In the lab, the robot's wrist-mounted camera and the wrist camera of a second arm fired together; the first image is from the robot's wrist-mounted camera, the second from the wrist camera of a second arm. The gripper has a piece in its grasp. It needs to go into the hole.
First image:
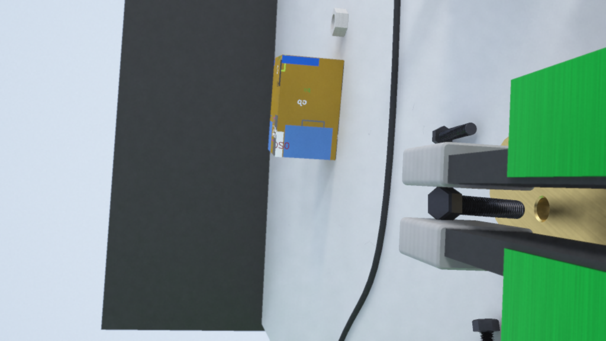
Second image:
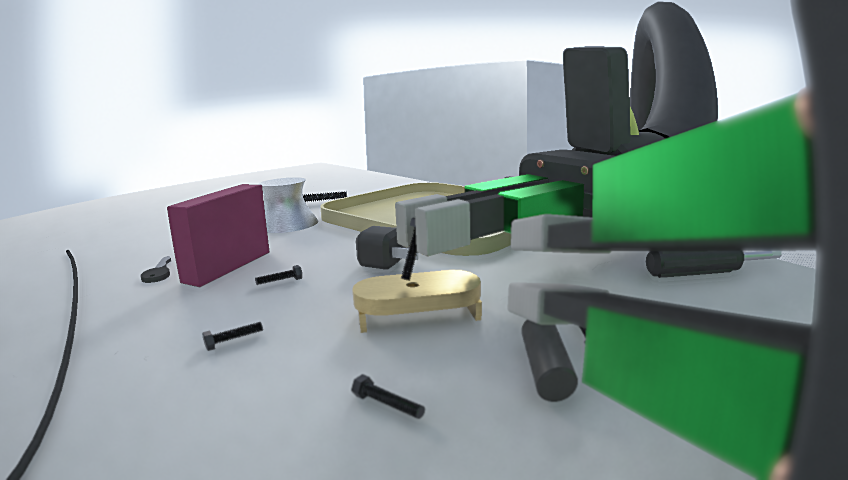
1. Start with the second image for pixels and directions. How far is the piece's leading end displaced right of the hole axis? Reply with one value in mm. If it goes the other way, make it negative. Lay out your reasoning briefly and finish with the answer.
Leading end at [405, 279], hole at [413, 284]
Gap along the axis ≈ 4.0 mm
Pushed straight in, it lands at [405, 287]
Its miss has a component of 7.5 px left
Scale that way ≈ 2.12 px/mm
Offset = 7.5 / 2.12 = 3.5 mm
Answer: -3.5

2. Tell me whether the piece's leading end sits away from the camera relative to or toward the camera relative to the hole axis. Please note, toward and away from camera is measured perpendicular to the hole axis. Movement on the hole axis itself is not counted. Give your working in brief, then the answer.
The second image: leading end at [405, 279], hole at [413, 284]
The first image: leading end at [517, 209], hole at [541, 208]
Let g be the gap along the axis, d the offset away from the second image's camera, and s the offset to the right in the second image
s ≈ -3.5 mm
In the second image it looks 2.6 mm out along the axis: 0.92 g + 0.38 d = 2.6
In the first image it looks 0.5 mm across the axis (down is positive): -0.83 d + 0.56 s = 0.5
Solving: g = 4.1 mm, d = -3.0 mm
Answer: toward

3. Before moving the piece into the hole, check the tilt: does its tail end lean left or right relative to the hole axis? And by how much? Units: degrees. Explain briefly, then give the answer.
Leading end at [405, 279]
10 mm back along its center line: [410, 258]
If it were straight, that would be at [404, 259]
The difference has a component of 6.3 px right
At about 2.17 px/mm, that's 6.3 / 2.17 = 2.9 mm
Its tail end leans asin(2.9 / 10) = 17° that way, so its leading end points left
Answer: 17° right

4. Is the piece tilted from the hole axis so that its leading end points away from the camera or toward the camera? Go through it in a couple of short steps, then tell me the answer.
If it were straight, the piece would be seen about 68° from end-on
It's seen about 82° from end-on
Its tail end leans 82 - 68 = 14° away from the camera, so its leading end points toward the camera
Answer: toward
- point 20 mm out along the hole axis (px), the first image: [468, 205]
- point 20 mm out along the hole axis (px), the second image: [411, 244]
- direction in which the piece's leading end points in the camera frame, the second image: [-0.25, 0.97, 0.04]
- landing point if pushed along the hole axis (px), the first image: [531, 210]

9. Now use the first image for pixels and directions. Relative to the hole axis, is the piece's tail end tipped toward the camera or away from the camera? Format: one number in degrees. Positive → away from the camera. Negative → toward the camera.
-21

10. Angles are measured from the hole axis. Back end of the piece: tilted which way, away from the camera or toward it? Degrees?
Toward the camera, 21°
